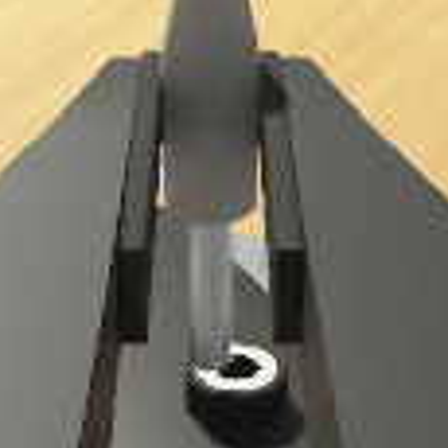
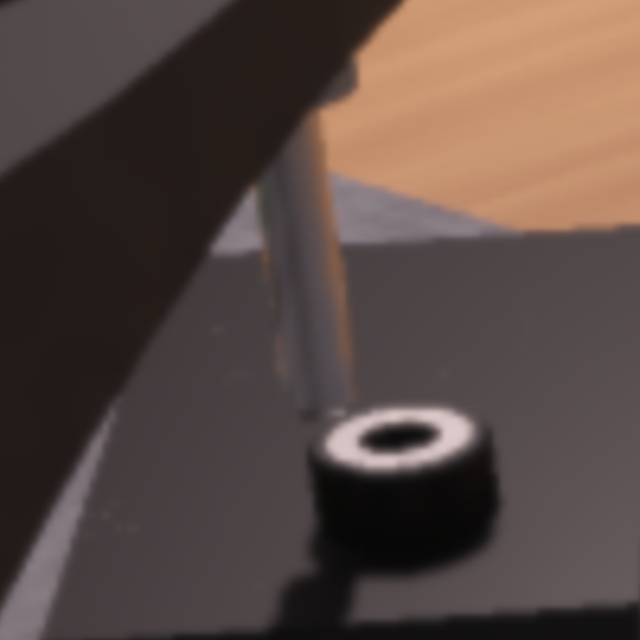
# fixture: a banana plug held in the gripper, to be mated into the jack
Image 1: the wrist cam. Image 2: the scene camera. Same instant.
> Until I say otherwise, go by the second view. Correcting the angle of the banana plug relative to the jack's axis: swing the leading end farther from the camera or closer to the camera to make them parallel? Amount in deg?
0 deg
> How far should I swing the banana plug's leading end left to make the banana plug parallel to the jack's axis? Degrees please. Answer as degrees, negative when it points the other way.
0
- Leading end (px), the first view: (210, 364)
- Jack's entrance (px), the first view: (236, 367)
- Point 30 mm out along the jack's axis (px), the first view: (239, 93)
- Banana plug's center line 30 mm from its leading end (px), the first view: (210, 80)
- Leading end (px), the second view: (323, 409)
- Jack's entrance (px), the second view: (399, 438)
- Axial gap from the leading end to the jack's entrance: 3 mm
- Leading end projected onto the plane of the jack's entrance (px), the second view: (329, 453)
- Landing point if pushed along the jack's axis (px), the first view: (210, 385)
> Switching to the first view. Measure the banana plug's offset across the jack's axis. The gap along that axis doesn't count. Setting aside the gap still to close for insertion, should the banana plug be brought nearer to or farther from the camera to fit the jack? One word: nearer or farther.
farther
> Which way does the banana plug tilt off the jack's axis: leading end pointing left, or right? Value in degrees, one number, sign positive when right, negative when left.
0
